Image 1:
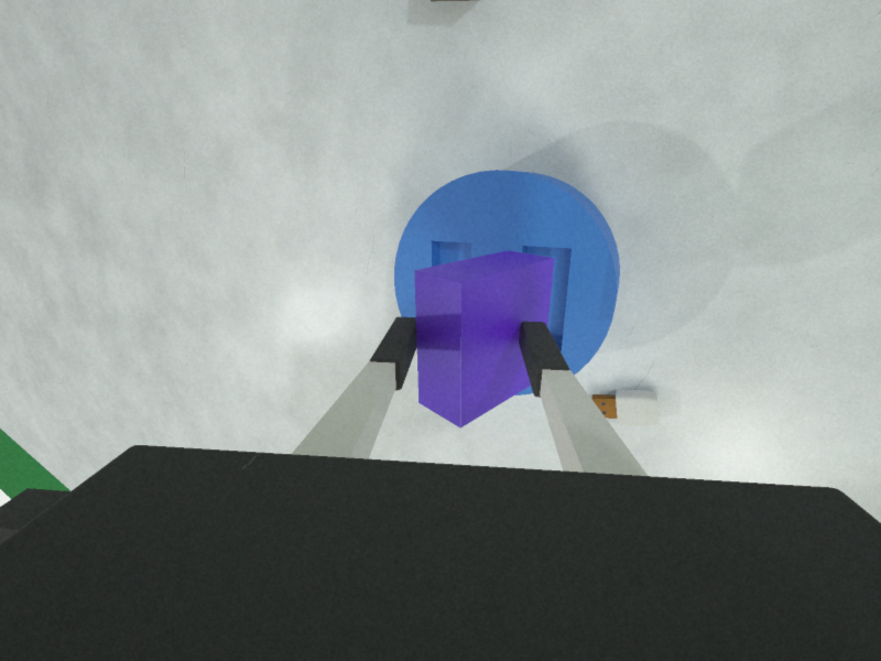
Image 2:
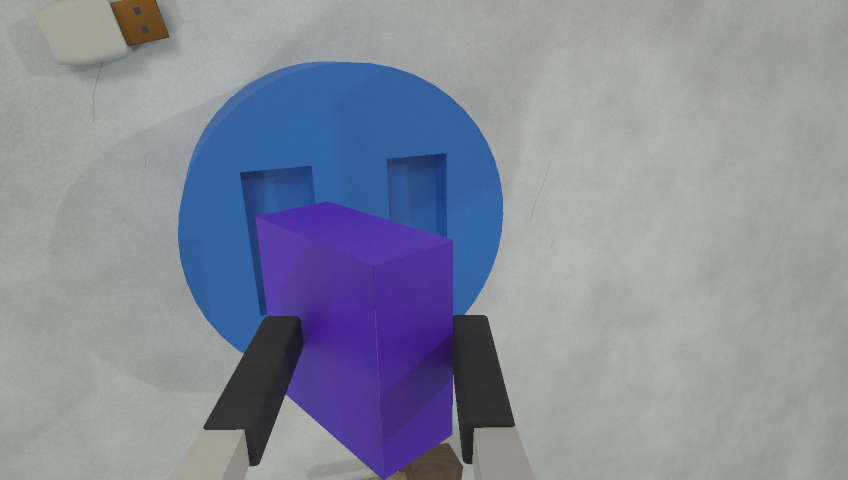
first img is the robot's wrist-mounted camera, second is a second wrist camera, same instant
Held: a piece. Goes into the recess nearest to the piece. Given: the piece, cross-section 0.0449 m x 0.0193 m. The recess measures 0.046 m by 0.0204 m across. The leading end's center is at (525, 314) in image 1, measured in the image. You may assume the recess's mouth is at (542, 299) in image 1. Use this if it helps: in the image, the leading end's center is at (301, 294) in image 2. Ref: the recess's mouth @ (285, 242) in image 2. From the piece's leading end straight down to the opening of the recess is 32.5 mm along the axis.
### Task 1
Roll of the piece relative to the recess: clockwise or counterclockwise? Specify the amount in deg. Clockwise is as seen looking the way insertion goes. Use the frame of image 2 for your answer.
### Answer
Clockwise, 1°

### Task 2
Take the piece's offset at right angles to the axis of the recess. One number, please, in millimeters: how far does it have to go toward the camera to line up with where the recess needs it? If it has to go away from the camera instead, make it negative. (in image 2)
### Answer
+2.7 mm

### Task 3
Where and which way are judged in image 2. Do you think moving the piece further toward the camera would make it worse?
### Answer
No

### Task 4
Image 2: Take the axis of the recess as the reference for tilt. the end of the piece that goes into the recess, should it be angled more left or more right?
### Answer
right
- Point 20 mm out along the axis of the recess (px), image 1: (532, 312)
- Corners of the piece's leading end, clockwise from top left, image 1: (507, 250), (554, 257), (542, 378), (501, 361)
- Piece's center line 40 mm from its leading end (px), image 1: (447, 346)
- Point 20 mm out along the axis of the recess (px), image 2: (294, 266)
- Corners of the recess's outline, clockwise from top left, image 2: (239, 172), (311, 165), (324, 304), (260, 315)
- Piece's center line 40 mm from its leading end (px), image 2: (404, 353)
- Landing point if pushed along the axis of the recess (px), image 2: (285, 251)
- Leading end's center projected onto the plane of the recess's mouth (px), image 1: (543, 293)
